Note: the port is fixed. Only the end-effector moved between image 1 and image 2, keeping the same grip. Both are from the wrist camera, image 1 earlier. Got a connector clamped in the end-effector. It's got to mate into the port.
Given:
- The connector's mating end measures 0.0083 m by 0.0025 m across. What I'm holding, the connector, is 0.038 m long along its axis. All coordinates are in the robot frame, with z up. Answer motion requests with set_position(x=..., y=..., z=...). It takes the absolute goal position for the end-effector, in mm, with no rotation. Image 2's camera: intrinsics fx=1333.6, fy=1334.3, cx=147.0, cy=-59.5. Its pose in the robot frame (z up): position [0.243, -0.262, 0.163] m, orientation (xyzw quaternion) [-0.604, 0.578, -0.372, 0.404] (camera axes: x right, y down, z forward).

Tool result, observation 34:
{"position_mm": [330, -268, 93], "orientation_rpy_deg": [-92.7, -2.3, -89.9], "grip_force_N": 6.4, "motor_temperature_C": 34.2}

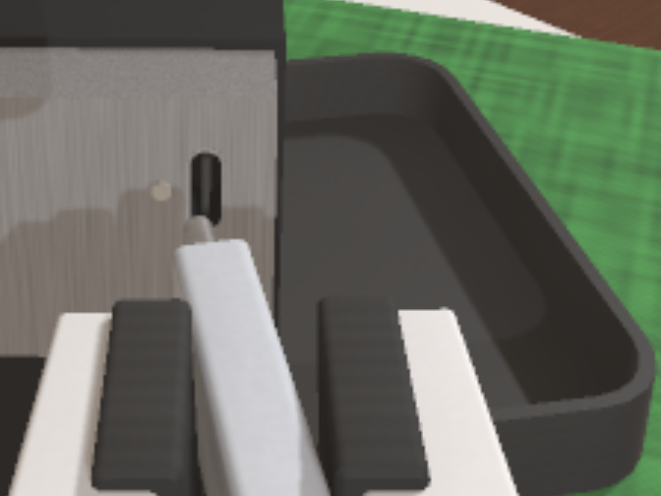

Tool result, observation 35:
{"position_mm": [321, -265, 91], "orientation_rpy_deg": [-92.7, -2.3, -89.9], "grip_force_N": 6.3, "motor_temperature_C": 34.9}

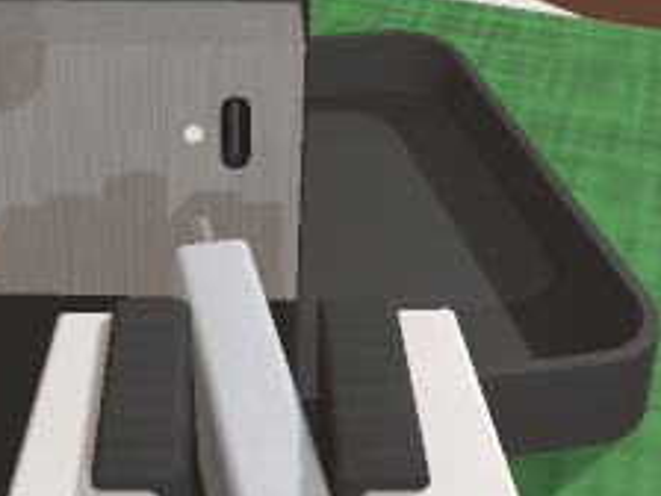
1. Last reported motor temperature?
34.9 C
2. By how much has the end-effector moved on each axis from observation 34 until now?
[-9, 3, -2]
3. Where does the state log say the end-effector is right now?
[321, -265, 91]
